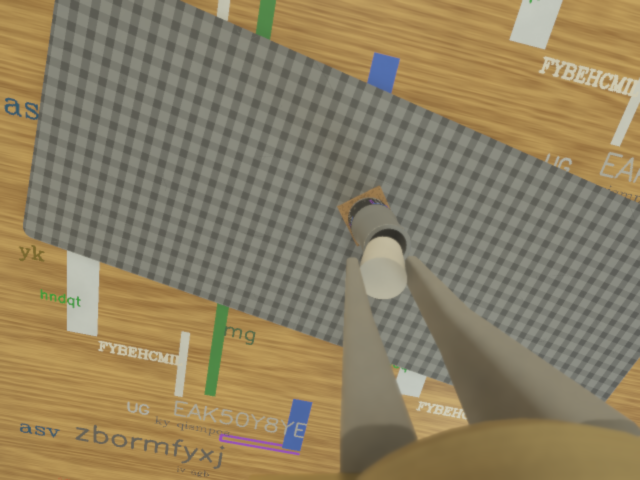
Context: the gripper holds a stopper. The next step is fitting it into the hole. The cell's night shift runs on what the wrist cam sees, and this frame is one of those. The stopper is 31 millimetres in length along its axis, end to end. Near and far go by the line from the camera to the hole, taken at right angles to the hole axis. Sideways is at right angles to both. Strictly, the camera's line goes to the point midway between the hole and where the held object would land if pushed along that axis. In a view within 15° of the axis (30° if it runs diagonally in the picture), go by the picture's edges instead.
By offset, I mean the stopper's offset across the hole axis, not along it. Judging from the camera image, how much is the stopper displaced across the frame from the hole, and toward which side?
4.3 mm toward the left
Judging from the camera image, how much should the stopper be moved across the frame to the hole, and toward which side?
4.3 mm toward the right
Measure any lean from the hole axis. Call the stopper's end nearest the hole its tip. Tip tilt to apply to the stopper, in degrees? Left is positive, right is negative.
+15°
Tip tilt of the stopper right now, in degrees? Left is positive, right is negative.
-15°
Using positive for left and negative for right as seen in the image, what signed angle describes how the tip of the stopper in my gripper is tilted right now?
-15°
